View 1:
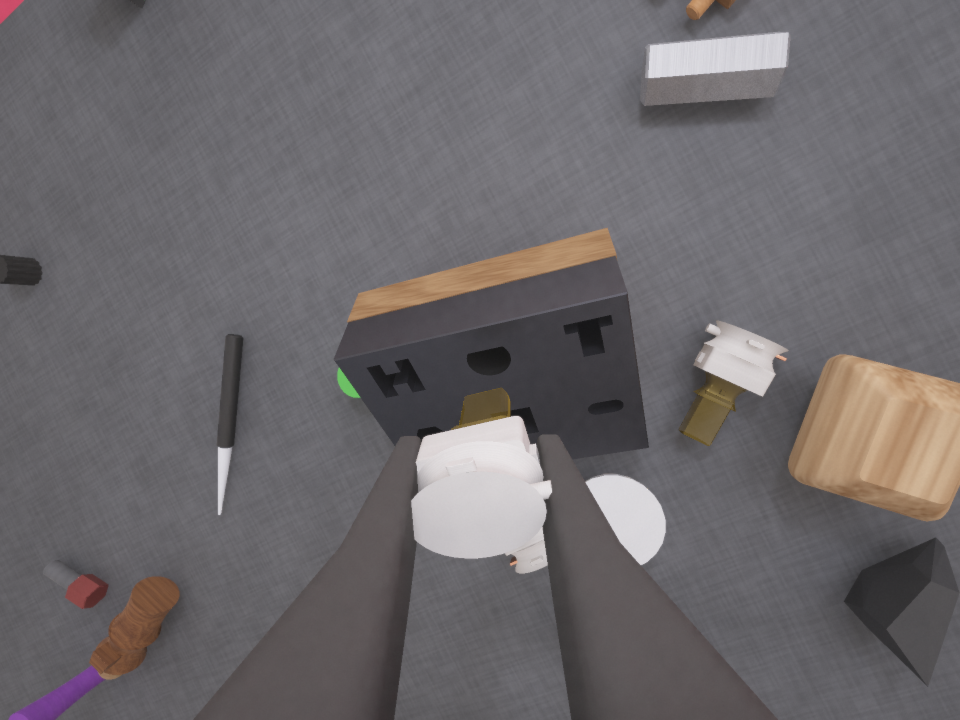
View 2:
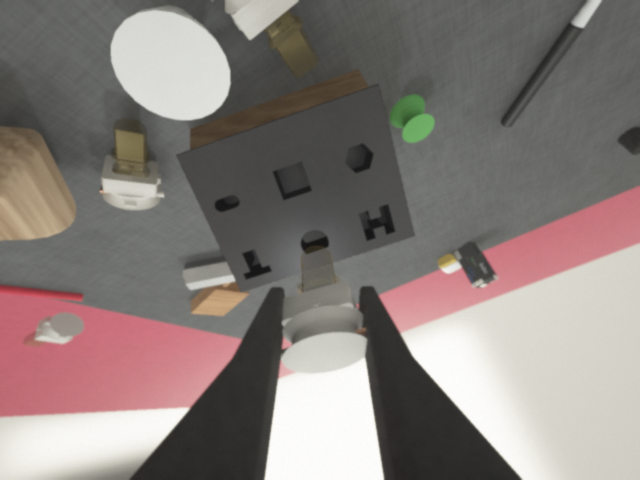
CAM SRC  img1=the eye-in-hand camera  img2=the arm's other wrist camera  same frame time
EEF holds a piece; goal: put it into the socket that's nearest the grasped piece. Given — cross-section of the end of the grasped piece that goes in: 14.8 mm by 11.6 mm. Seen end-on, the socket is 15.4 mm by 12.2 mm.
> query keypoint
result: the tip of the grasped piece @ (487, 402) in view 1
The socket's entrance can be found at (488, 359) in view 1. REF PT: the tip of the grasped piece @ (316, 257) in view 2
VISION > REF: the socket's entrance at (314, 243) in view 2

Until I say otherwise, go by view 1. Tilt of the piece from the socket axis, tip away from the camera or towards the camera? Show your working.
If it were straight, the piece would be seen about 47° from end-on
It's seen about 29° from end-on
Its back end leans 47 - 29 = 18° towards the camera, so its tip points away from the camera
=> Away
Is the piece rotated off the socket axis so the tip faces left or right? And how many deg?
2 degrees right
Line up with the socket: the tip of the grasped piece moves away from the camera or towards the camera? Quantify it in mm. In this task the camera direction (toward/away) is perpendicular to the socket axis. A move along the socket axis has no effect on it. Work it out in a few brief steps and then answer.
View 1: tip at (487, 402), socket at (488, 359)
View 2: tip at (316, 257), socket at (314, 243)
Let g be the gap along the axis, d the offset away from view 1's camera, and s the offset to the right in view 1
s ≈ 0.1 mm
In view 1 it looks 13.6 mm out along the axis: 0.67 g + 0.74 d = 13.6
In view 2 it looks 6.7 mm out along the axis: 0.34 g - 0.93 d - 0.1 s = 6.7
Solving: g = 20.1 mm, d = 0.1 mm
=> 0.1 mm towards
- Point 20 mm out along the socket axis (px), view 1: (487, 402)
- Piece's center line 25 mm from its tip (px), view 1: (482, 447)
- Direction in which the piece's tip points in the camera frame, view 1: [0.07, -0.40, 0.91]
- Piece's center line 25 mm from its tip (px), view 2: (320, 296)
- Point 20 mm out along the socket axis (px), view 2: (316, 257)
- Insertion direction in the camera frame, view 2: [-0.06, -0.32, 0.94]
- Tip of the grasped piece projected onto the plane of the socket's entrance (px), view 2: (314, 243)
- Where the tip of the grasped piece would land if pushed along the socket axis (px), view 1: (488, 360)
